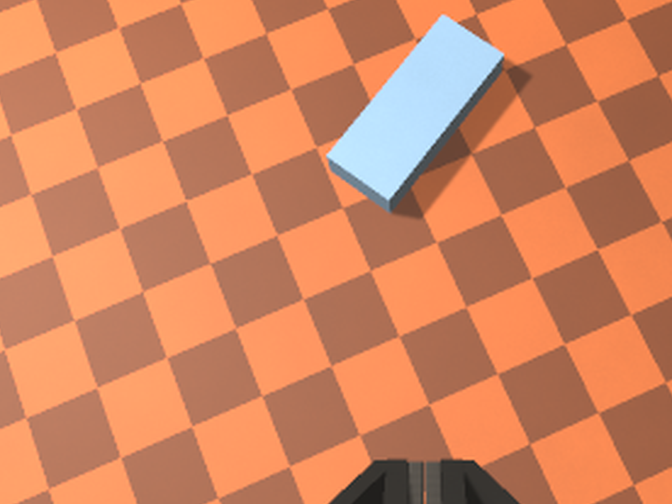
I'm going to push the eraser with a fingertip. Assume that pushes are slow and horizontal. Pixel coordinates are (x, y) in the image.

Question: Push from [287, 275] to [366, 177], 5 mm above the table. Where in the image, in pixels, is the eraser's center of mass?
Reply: [416, 113]

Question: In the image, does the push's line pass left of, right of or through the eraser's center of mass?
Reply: Through it

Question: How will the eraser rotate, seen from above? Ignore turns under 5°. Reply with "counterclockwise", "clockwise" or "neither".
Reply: neither
